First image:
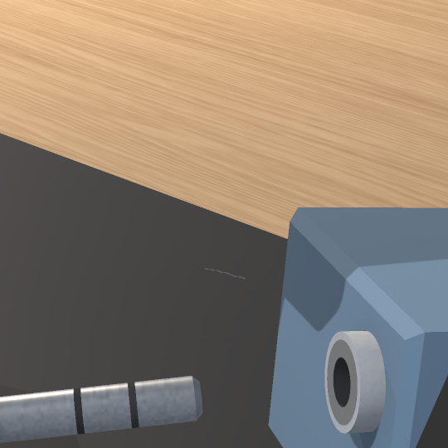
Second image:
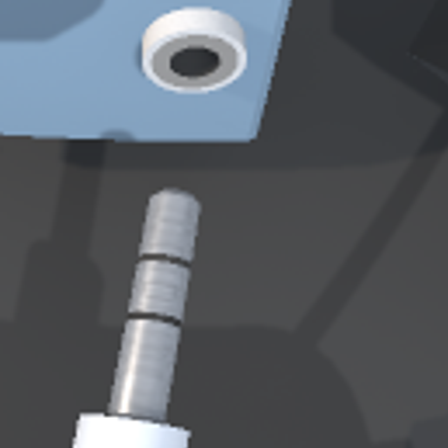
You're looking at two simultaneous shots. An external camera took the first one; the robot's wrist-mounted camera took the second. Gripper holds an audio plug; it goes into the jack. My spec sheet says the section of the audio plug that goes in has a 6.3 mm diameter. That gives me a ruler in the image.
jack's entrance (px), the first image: [341, 382]
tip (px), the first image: [200, 397]
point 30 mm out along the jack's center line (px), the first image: [135, 389]
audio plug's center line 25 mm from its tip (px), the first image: [21, 417]
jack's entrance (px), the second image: [194, 62]
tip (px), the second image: [175, 195]
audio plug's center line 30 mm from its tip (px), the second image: [134, 424]
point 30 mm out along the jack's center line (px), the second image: [205, 257]
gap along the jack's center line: 19.8 mm
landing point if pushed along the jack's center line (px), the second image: [172, 74]
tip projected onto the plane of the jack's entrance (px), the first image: [332, 392]
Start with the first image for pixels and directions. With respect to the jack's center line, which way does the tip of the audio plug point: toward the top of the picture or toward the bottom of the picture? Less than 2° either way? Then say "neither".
up
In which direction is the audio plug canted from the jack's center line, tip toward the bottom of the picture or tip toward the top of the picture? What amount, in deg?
up, 4°
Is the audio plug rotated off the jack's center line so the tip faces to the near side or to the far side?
near side
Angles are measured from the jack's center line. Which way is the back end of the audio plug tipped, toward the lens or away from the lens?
Away from the lens
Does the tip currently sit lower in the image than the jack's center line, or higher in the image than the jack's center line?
lower
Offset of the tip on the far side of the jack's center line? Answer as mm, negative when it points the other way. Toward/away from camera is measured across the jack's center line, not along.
3.9
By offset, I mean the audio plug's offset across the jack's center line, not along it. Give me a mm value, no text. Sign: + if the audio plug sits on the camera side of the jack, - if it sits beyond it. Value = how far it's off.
-3.9
